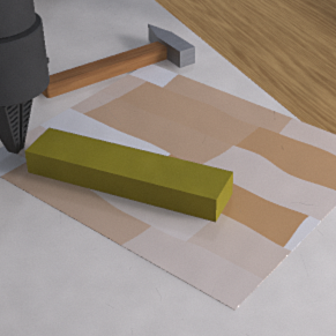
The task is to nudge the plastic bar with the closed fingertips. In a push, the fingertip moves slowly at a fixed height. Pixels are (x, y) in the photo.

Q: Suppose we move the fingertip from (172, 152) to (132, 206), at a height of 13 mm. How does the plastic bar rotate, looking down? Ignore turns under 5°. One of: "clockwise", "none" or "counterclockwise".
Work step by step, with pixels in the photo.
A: In the photo, it goes mostly down.
The center of mass is at (127, 172).
The push's line passes right of the center of mass.
Pushing down, right of the center of mass, turns it clockwise.
Answer: clockwise
